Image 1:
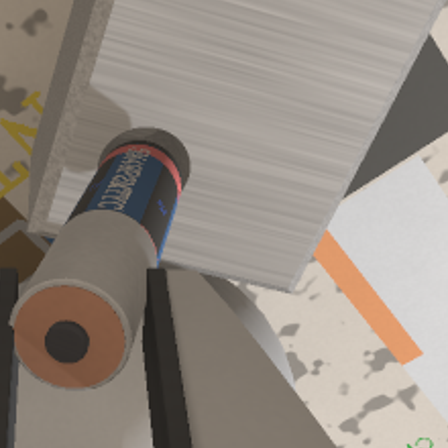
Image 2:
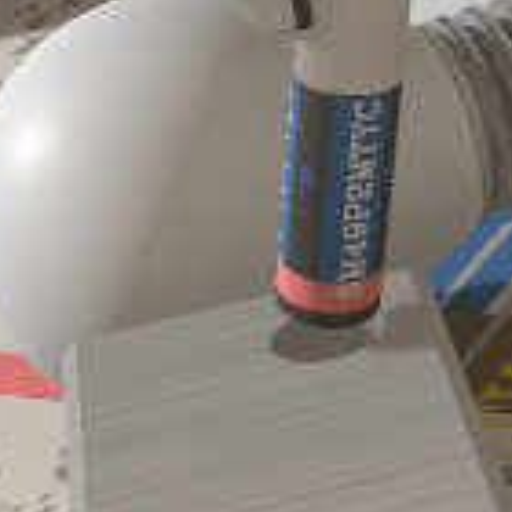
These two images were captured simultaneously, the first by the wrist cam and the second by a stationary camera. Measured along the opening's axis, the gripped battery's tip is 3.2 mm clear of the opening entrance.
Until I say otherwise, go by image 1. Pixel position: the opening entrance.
(143, 170)

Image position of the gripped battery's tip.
(140, 181)

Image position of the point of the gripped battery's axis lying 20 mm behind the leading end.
(114, 237)

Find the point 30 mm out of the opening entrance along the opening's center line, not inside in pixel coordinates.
(163, 311)

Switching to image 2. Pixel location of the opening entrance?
(327, 333)

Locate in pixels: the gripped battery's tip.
(327, 303)

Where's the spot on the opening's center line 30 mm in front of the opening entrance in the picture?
(266, 59)

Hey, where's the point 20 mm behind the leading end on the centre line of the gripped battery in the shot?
(343, 128)

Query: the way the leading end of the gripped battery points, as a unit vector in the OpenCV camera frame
[-0.14, 0.89, 0.44]

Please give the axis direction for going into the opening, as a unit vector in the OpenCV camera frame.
[0.14, 0.91, 0.38]

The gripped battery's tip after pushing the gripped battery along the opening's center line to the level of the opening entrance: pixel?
(333, 331)

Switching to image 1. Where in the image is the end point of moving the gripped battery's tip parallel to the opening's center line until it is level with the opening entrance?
(138, 169)

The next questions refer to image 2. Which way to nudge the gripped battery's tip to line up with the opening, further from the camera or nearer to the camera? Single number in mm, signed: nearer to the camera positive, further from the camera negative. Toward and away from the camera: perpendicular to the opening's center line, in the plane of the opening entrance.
0

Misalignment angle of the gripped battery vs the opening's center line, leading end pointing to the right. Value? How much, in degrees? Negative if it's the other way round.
-15

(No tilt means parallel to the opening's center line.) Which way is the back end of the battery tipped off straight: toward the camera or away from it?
The back end is tipped toward the camera.

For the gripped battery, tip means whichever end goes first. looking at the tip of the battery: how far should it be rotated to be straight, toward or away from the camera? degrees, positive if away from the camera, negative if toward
-7°
